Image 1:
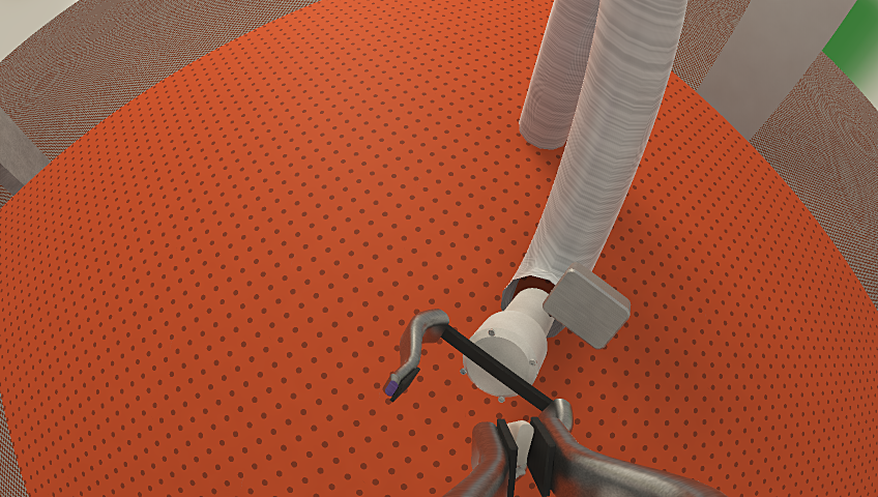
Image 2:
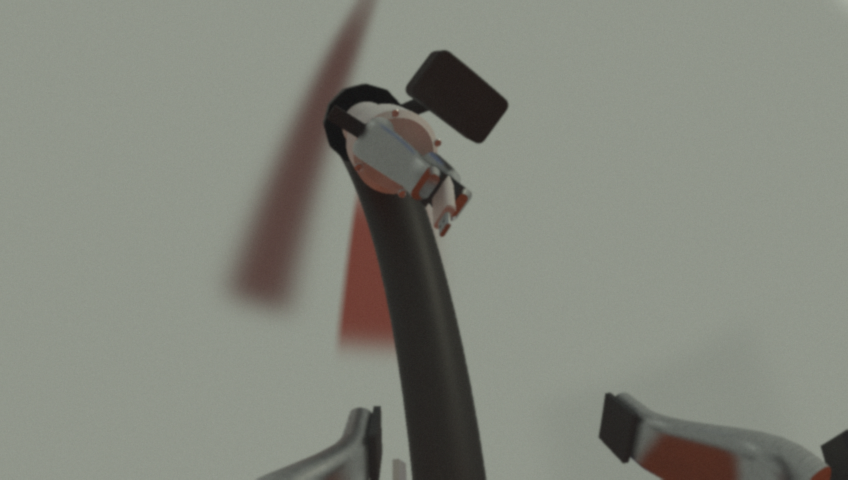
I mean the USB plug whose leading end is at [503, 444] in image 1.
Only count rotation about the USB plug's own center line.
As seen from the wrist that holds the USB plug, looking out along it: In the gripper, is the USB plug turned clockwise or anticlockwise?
clockwise
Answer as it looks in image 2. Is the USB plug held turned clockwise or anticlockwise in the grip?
anticlockwise
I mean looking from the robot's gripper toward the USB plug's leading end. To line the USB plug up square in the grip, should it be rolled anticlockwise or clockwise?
anticlockwise
